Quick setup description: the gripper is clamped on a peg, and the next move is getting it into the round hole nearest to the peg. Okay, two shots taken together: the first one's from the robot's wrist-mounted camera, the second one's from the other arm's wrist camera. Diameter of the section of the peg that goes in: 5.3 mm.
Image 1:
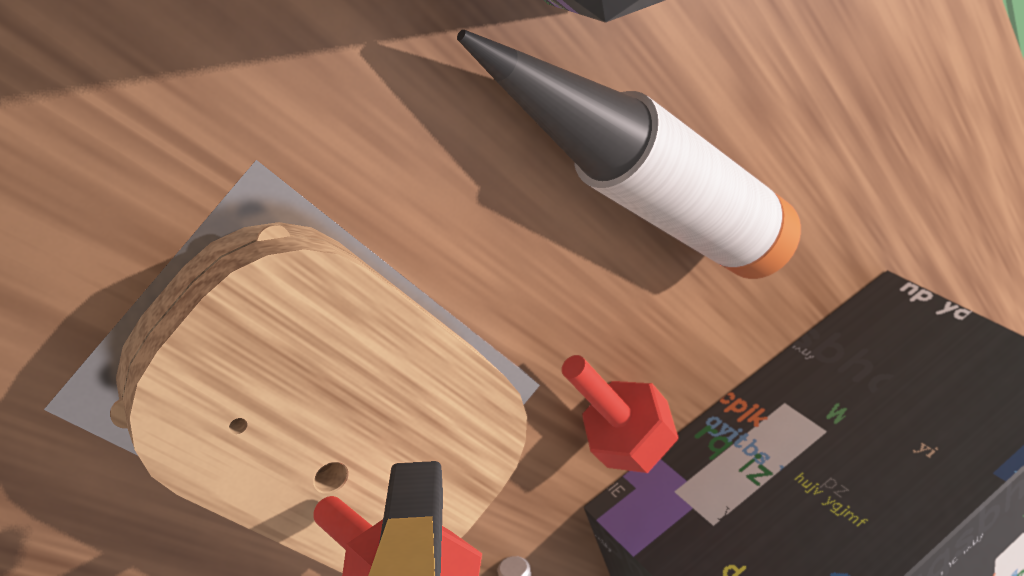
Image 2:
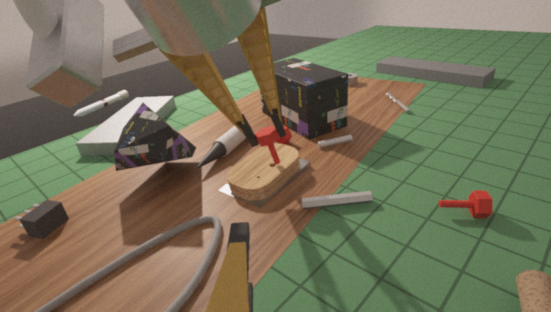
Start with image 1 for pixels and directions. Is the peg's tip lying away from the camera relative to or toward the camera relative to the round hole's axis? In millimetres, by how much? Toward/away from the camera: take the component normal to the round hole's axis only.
Away, 4 mm
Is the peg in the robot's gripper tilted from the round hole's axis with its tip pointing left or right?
Left
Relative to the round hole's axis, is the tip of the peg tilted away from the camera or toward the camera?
Away
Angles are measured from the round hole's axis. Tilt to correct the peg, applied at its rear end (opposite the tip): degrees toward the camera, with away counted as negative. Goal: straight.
-7.2°
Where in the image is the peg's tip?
(328, 511)
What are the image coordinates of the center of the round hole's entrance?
(331, 477)
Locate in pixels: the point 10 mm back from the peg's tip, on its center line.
(356, 535)
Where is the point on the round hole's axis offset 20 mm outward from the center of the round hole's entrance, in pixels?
(377, 551)
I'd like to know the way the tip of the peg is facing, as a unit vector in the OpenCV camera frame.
[-0.59, -0.18, 0.79]
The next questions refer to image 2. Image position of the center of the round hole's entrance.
(272, 165)
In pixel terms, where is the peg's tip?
(277, 162)
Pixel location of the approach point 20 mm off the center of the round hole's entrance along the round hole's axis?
(269, 145)
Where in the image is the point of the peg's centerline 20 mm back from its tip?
(269, 142)
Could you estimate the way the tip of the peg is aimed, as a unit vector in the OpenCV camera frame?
[0.33, 0.83, 0.45]
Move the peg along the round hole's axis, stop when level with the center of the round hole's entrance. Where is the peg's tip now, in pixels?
(277, 165)
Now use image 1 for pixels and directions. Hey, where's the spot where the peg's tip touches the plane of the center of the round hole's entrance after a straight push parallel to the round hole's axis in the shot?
(323, 502)
